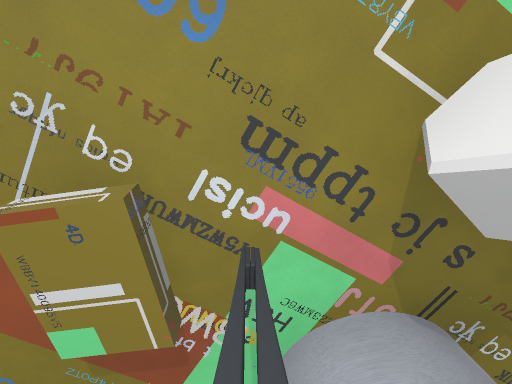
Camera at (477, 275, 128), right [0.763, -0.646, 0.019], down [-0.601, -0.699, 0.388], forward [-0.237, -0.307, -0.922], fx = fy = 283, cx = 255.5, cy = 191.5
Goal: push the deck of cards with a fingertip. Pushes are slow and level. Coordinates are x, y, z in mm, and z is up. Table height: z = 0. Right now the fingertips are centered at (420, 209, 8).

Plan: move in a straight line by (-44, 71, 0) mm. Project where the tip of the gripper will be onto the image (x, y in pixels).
(81, 214)

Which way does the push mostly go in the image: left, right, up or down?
left

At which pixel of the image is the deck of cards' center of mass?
(97, 277)

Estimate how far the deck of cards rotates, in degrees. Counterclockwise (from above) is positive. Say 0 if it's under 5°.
32

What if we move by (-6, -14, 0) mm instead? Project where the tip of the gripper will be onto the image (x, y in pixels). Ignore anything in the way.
(259, 281)
